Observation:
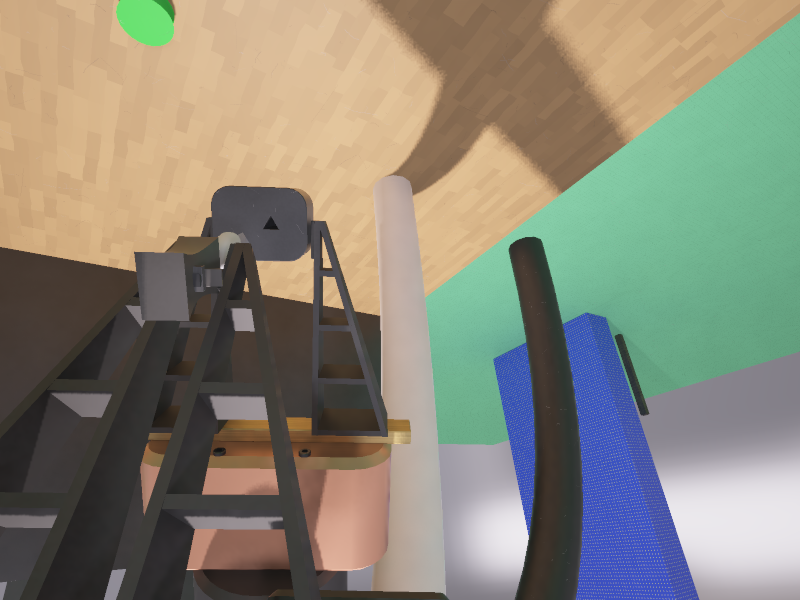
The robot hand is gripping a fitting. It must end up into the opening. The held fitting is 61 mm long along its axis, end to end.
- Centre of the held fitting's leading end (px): (243, 241)
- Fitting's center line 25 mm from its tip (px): (219, 254)
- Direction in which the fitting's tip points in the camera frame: [-0.06, -0.27, 0.96]
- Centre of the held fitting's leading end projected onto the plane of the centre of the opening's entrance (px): (263, 233)
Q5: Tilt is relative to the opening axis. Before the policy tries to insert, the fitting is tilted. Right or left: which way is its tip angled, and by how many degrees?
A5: Left, 2 degrees
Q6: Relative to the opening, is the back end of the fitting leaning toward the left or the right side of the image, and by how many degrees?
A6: Toward the right side, 2 degrees
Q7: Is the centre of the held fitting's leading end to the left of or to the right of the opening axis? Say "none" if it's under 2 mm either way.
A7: Left
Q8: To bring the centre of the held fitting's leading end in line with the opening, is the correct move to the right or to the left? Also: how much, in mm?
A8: Right, 3 mm
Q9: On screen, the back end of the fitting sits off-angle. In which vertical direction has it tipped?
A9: Down
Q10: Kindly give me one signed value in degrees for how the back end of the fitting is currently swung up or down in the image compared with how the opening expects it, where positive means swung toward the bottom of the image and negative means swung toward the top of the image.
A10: +3°
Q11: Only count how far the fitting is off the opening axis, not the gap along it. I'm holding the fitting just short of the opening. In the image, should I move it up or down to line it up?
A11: up
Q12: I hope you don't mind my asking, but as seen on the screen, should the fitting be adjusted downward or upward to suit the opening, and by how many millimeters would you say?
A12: Upward, 3 mm
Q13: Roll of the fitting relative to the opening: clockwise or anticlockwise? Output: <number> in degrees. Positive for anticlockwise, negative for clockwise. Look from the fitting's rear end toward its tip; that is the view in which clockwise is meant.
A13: 0
